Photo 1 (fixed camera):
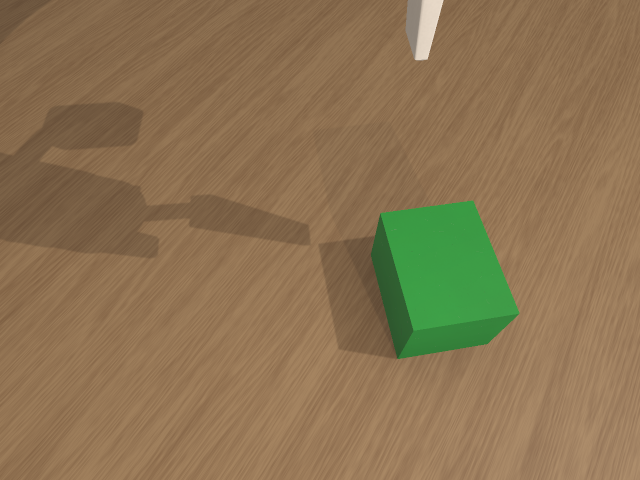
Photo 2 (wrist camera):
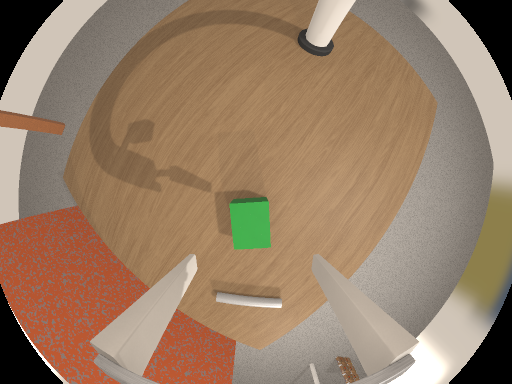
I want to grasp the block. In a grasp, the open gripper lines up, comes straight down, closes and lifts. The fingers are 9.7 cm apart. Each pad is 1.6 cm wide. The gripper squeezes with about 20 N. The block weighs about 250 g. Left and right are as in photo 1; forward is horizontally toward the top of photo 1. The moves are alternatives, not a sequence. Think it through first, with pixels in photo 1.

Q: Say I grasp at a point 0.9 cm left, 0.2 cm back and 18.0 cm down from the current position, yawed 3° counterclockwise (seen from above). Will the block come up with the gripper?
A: Open fingertips: [355, 281] and [491, 263]
Their height above the table: 2.0 cm
Way in: clear.
The fingers overlap it by 3.7 cm from their tips.
Width at the pads: 6.2 cm
Once gripped, the pads press on it head-on.
Weight: about 250 g
Center of mass: [435, 280], 1.1 cm horizontally from the middle of where it's gripped
The pads can hold that.
Answer: Yes.

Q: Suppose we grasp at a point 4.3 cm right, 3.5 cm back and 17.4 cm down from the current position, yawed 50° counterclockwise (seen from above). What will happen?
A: Open fingertips: [483, 378] and [540, 259]
Their height above the table: 2.5 cm
Way in: clear.
The fingers overlap it by 3.1 cm from their tips.
They meet a corner or a slope.
That's too steep for friction to hold.
Answer: It slips out as the fingers close.
